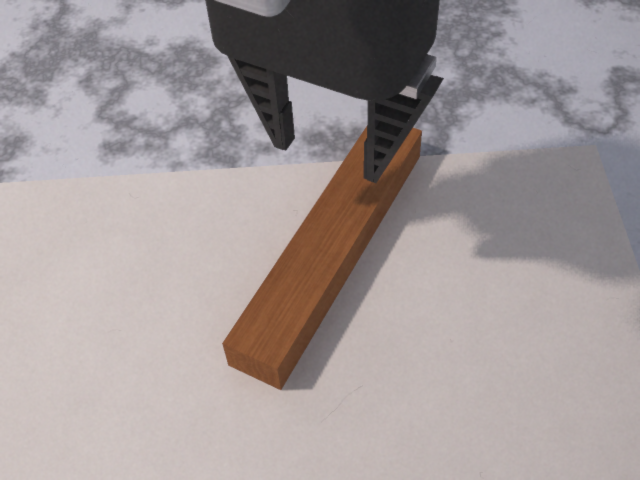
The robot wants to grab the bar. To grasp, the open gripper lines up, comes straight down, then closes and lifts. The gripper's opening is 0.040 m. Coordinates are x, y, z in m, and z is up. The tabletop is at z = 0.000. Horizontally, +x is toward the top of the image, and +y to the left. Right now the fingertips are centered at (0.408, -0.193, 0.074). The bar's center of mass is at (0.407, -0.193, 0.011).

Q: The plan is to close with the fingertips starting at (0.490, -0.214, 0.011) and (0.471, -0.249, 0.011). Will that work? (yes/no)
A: yes
